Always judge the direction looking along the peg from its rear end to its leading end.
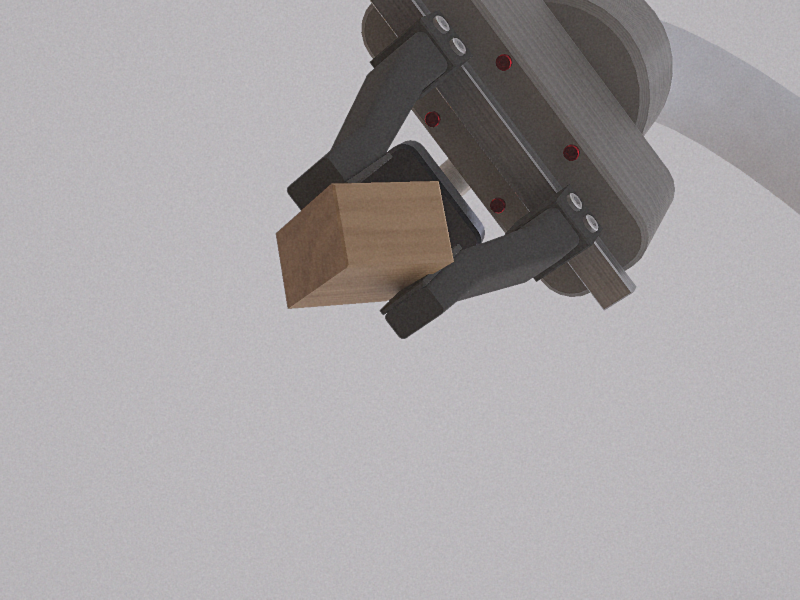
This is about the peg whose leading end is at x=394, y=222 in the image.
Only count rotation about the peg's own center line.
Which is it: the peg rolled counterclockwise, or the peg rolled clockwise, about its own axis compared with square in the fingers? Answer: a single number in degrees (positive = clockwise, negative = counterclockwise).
-31
